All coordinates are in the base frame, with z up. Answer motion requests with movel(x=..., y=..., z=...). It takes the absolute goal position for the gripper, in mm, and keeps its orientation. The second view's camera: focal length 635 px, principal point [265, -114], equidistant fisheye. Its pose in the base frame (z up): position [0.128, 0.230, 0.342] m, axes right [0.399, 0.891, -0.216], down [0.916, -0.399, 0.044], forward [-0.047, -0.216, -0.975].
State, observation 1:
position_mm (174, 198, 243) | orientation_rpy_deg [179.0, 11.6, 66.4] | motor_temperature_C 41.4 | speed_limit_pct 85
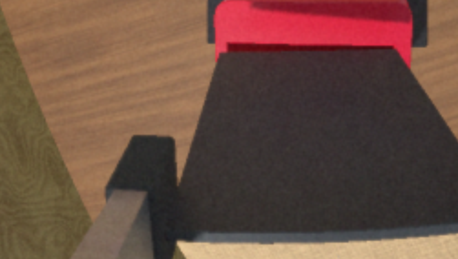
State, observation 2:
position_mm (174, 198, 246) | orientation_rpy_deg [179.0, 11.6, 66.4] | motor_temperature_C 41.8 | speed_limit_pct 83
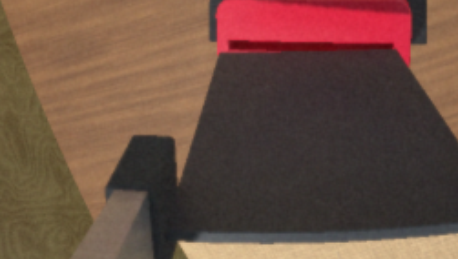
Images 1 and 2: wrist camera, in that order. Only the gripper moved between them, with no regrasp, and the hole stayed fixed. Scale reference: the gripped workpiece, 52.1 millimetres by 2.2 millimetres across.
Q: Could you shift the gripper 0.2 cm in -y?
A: movel(x=174, y=196, z=246)
